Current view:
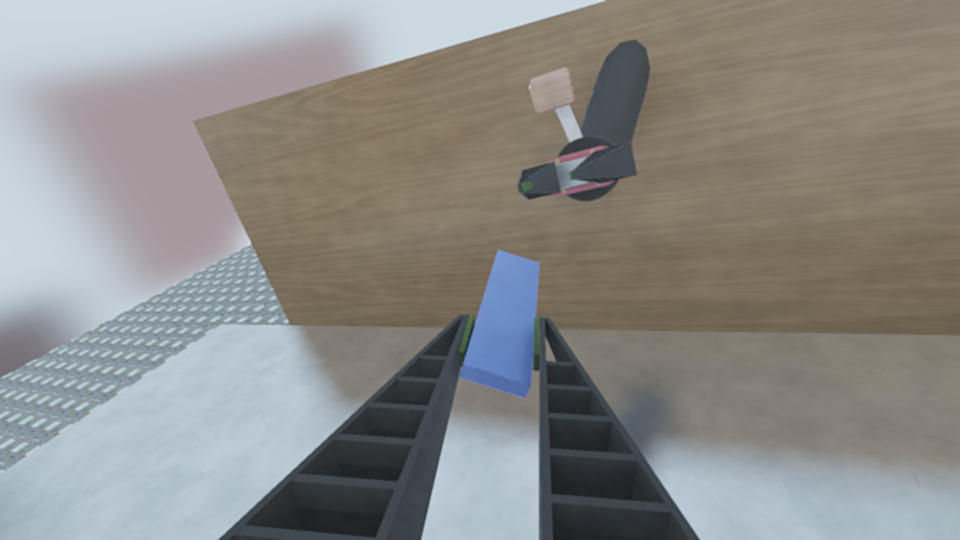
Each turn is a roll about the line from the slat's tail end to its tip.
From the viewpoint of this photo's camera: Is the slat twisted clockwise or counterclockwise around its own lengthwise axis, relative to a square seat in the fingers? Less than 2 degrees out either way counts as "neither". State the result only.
Clockwise
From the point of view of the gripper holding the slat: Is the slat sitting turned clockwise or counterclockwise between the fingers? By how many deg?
16.9 degrees clockwise
